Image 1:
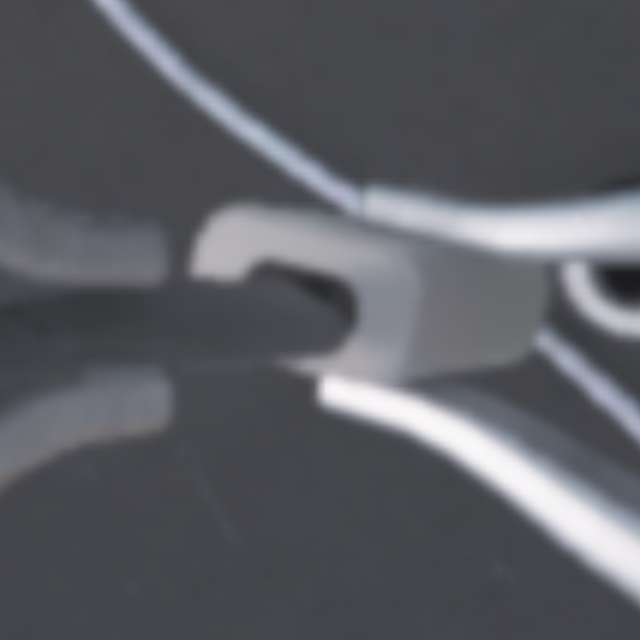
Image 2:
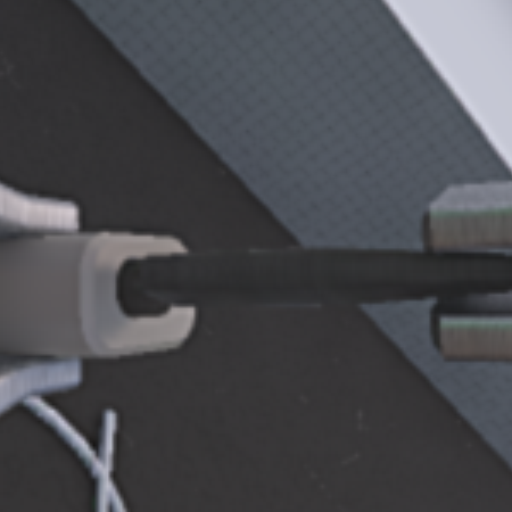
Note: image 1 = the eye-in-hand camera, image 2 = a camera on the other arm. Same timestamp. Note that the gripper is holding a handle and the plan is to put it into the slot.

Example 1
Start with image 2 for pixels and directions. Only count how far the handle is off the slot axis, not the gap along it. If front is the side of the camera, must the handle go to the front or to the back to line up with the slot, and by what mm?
To the back, 4.1 mm.

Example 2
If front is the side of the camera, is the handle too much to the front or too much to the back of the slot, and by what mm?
Too much to the front, 4.1 mm.

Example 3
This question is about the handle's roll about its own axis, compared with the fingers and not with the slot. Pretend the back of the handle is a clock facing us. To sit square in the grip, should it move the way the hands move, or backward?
It should move backward, 31°.

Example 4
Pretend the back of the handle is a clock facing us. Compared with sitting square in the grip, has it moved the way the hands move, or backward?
It has moved the way the hands move, 31°.

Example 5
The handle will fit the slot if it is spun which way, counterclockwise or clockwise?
counterclockwise

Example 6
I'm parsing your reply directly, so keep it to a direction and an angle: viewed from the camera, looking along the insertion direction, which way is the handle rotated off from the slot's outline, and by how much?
clockwise 16°

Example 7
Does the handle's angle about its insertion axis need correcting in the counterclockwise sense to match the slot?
Yes.

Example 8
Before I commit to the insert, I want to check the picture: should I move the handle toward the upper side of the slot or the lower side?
Move it toward the lower side in the picture.

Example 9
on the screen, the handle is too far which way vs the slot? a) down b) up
b
